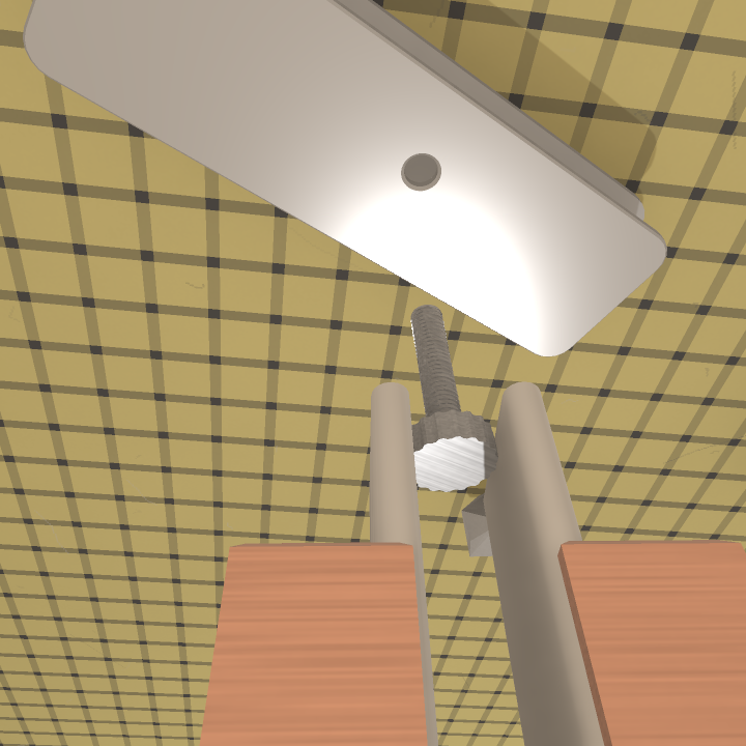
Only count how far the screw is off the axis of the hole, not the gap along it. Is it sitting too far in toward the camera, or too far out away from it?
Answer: Too far out away from it
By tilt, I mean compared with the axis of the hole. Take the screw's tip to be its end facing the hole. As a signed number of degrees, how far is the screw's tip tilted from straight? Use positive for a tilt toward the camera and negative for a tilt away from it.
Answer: +6°
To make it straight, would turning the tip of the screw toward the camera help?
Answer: No
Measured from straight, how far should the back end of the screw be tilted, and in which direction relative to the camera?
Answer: 6°, toward the camera
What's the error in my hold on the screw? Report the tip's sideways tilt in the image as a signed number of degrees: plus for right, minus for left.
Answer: -2°
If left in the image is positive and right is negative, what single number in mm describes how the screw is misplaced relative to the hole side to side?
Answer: +2.0 mm
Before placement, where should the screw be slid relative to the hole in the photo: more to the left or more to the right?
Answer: It should be slid more to the right.
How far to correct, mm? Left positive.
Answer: -2.0 mm
